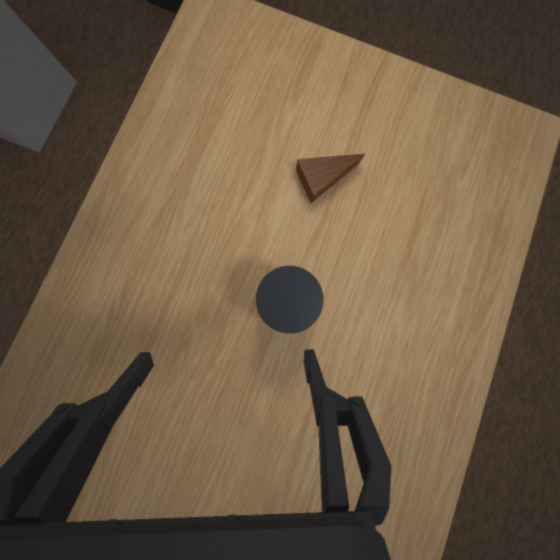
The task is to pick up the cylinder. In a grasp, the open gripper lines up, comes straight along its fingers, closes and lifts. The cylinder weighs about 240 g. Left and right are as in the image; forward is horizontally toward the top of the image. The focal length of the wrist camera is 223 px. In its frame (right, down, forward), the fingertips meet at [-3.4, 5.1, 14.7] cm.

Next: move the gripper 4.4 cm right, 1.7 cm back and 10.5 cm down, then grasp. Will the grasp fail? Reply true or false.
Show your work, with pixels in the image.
Open fingertips: [242, 349] and [330, 347]
Their height above the table: 3.7 cm
Way in: clear.
Between the pads: nothing. They close 2.1 cm to the side of it.
Answer: true
